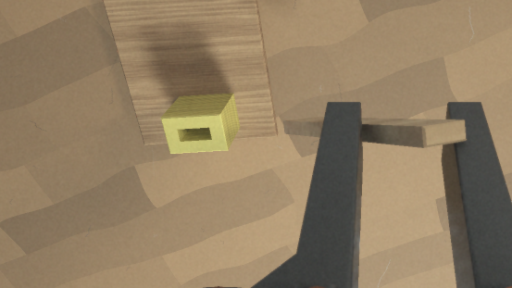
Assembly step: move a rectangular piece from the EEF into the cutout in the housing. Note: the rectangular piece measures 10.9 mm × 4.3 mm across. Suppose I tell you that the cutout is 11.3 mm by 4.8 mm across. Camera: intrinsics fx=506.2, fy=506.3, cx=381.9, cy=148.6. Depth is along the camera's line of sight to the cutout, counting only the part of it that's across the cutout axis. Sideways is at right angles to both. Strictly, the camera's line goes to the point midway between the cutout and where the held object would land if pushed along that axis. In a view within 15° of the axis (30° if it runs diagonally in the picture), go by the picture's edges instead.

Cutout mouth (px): (194,134)
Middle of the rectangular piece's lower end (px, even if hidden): (298,125)
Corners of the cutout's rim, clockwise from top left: (176,129), (209,127), (212,139), (180,141)
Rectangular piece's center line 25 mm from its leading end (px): (330,127)
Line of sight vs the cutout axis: 30 degrees
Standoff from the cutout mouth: 7.4 mm
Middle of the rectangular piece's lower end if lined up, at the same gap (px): (188,143)
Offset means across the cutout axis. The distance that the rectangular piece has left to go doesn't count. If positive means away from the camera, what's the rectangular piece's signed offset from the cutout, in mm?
-24.0 mm
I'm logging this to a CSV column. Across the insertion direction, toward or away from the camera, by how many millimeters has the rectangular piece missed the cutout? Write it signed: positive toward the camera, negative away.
24.0
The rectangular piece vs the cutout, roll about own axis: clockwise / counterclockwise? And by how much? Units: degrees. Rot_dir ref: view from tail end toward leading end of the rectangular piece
3 degrees clockwise
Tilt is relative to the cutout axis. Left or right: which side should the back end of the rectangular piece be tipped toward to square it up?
Left
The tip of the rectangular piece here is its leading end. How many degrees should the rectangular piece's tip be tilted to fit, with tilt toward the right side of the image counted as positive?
15°
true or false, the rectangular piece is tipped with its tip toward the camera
false
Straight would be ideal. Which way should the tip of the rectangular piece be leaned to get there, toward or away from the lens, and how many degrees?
Toward the lens, 33°
